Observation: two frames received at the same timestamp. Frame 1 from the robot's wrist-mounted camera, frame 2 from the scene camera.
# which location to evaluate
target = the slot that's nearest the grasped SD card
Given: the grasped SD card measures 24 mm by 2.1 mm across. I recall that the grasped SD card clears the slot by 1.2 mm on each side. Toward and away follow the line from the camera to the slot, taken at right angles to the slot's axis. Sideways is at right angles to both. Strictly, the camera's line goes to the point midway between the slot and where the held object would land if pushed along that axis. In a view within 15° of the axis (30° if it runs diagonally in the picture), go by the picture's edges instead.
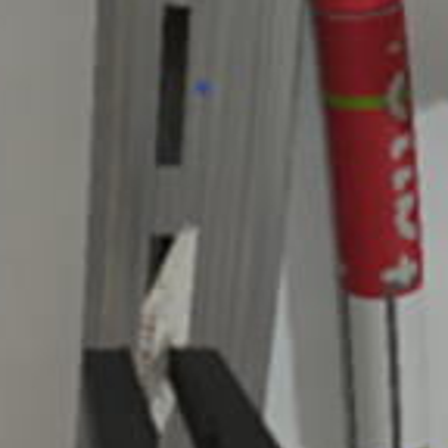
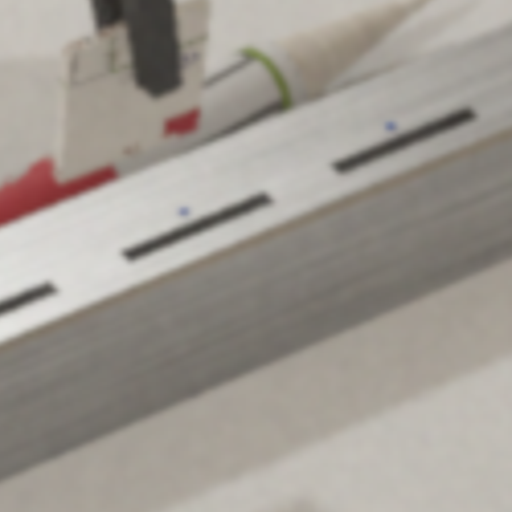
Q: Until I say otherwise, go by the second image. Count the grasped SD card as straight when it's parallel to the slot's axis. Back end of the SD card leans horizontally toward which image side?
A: Right
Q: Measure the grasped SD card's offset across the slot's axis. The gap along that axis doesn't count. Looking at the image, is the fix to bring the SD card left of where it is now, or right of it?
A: The fix is to bring it right.
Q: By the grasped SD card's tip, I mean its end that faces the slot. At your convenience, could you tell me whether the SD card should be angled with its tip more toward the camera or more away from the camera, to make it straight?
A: Toward
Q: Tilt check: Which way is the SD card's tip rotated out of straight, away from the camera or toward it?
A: The tip is rotated 19° away from the camera.
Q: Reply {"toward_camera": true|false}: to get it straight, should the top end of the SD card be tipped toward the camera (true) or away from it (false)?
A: {"toward_camera": false}
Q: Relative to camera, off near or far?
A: Near
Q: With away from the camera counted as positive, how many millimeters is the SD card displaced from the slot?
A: -3.5 mm
